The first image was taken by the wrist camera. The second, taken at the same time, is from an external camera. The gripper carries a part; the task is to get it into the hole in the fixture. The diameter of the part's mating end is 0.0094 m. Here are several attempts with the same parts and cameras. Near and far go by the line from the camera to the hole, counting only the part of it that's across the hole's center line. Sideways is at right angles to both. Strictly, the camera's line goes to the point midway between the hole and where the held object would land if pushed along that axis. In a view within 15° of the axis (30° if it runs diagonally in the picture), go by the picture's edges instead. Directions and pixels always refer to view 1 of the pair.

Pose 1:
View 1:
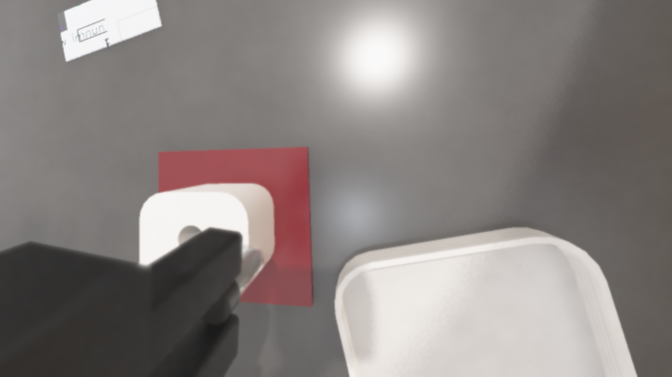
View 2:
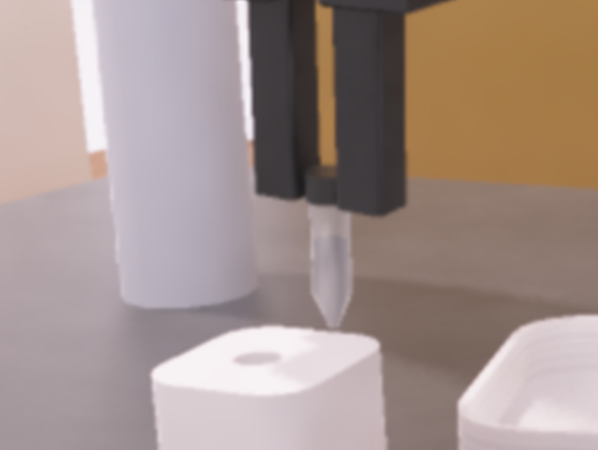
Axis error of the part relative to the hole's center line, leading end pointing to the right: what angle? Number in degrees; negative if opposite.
4.0
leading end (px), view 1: (259, 251)

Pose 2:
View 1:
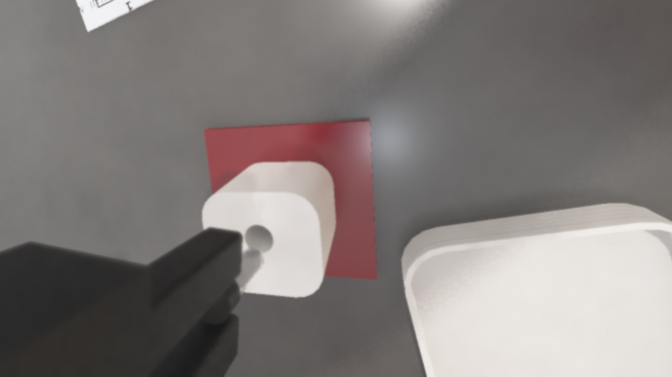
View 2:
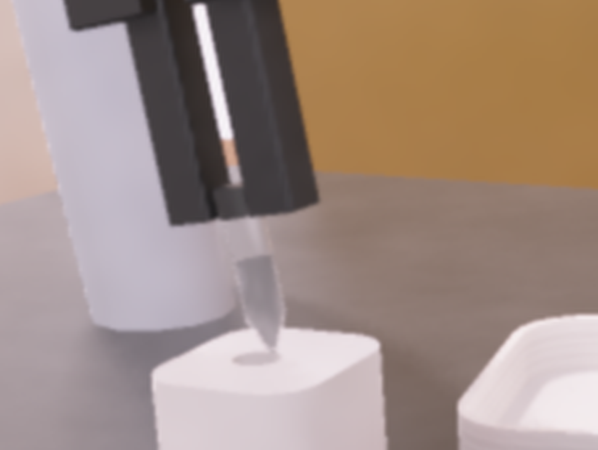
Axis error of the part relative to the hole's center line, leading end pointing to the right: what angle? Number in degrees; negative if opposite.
5.1
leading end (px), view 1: (259, 251)

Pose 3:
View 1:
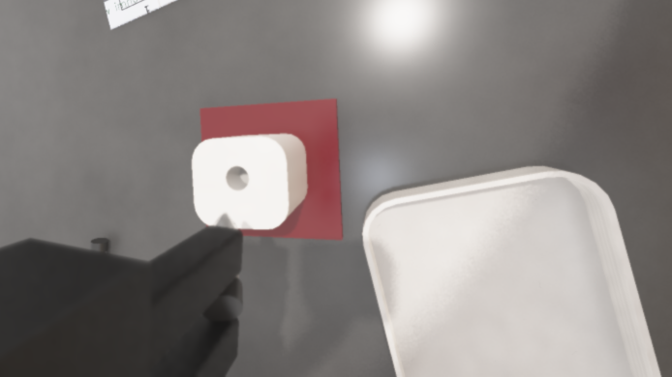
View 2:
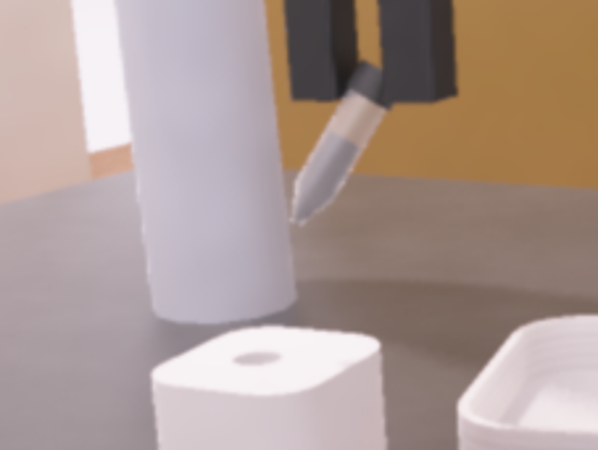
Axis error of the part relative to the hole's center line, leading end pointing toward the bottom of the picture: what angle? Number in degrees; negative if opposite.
-33.5
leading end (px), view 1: (224, 213)
